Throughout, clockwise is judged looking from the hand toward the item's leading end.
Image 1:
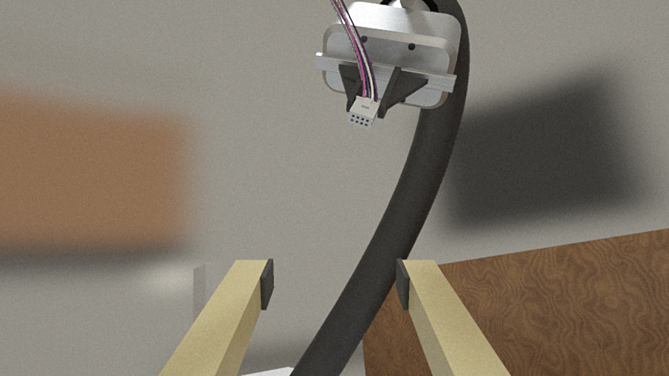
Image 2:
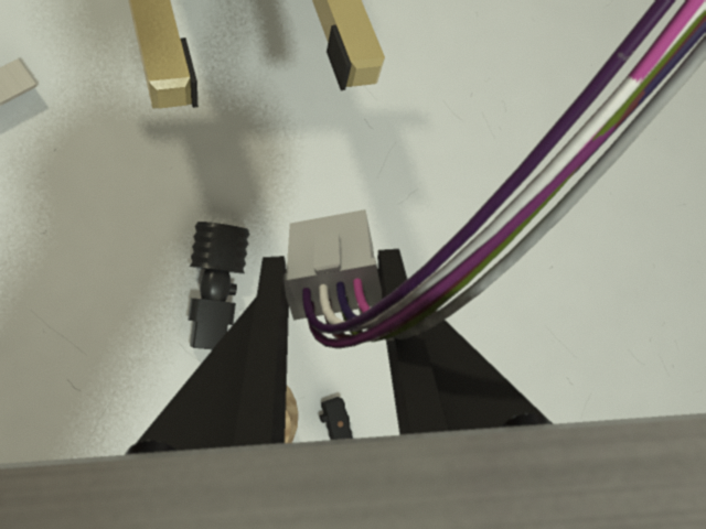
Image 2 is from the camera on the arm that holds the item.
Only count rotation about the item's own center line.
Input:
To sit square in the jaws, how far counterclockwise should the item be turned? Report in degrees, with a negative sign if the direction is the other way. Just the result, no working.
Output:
-9
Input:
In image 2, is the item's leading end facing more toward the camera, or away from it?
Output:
Away
